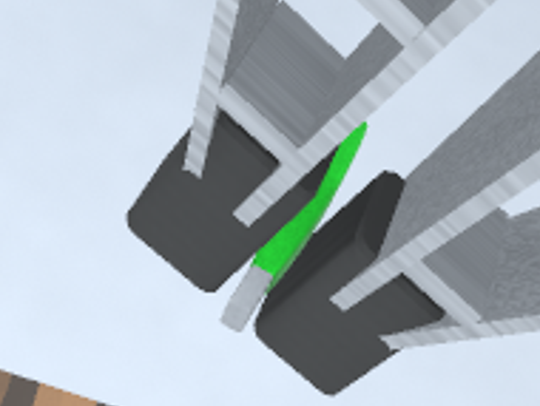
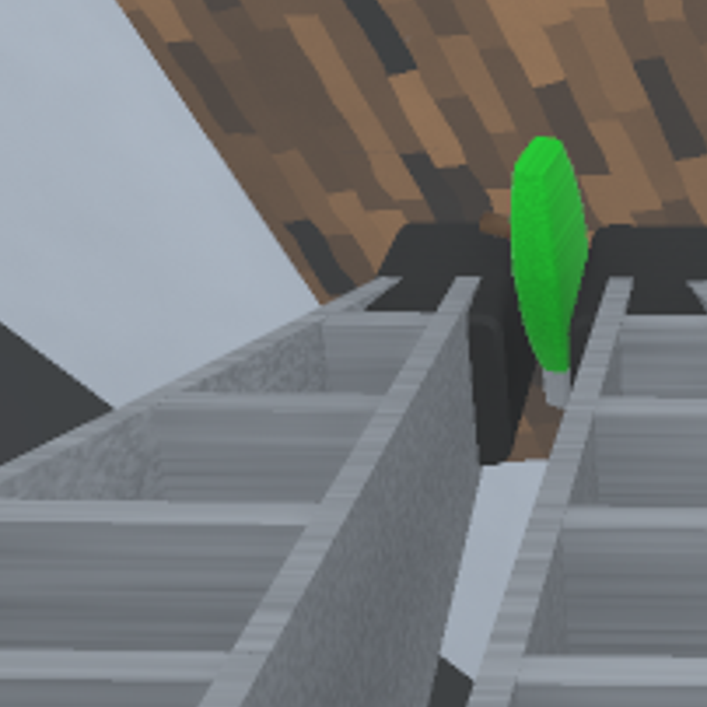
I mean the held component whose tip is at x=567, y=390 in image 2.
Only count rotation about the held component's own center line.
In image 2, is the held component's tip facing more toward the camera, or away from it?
away

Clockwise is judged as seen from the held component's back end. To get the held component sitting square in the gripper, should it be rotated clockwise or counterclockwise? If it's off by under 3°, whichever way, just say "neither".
counterclockwise

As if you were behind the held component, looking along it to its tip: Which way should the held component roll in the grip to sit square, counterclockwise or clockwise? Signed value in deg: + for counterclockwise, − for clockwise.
18

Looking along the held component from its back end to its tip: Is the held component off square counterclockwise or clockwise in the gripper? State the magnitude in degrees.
18° clockwise

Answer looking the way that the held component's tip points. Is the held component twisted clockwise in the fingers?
yes
